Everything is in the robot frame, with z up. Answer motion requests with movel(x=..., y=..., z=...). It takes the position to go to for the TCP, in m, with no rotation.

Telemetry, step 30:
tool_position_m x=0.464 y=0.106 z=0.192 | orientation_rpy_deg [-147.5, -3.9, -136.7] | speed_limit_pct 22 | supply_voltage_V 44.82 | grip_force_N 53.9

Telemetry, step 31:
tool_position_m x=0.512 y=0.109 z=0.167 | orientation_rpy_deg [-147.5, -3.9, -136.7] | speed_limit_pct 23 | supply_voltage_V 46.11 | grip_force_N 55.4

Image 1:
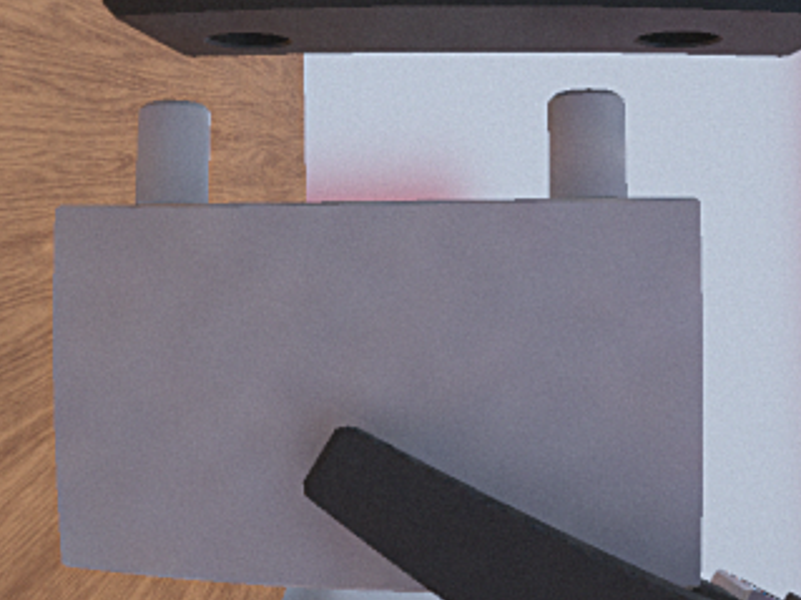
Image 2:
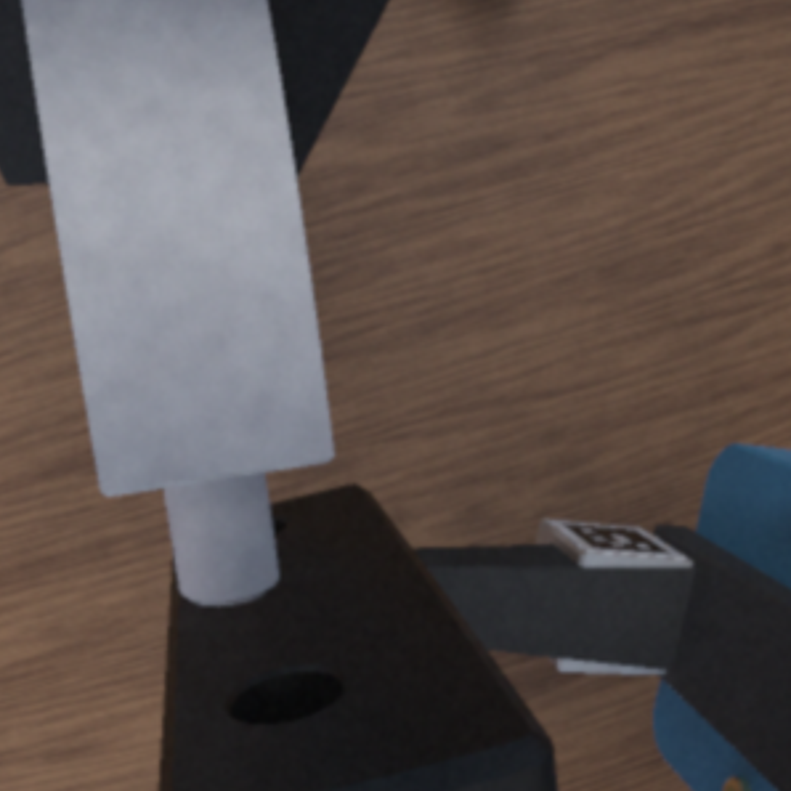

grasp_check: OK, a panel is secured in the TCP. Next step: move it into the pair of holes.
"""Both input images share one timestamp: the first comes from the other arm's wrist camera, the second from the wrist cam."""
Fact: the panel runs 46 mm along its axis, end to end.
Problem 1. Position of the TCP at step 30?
x=0.464 y=0.106 z=0.192
